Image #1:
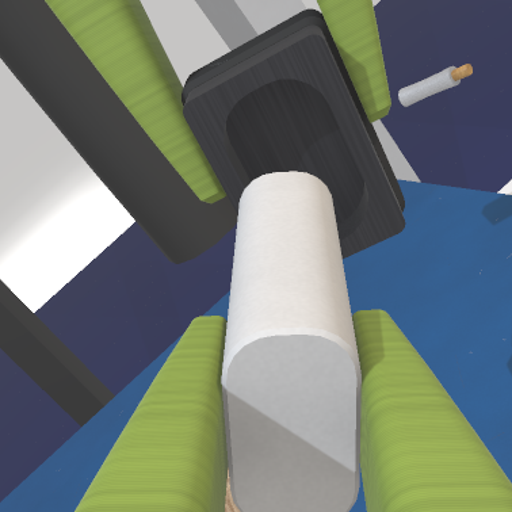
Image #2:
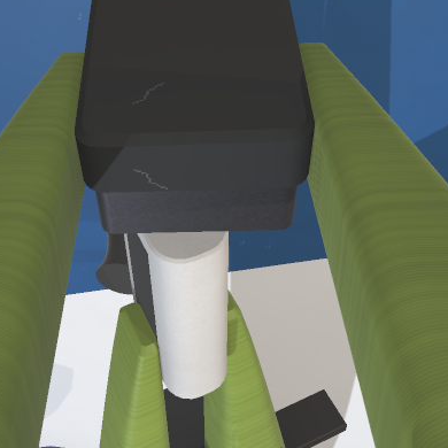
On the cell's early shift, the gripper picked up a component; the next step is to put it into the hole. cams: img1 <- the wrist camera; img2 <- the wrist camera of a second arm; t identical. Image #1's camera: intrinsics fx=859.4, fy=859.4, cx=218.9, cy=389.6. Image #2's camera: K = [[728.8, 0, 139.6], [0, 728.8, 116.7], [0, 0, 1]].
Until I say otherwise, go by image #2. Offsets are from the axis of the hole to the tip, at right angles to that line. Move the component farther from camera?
No
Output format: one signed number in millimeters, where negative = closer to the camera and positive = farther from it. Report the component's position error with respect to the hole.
6.0
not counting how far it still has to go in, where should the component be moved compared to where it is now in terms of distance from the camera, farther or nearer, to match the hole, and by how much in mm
nearer, 6.0 mm
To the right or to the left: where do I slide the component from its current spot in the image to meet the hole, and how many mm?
To the right, 5.5 mm
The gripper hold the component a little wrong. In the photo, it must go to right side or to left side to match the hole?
Right side
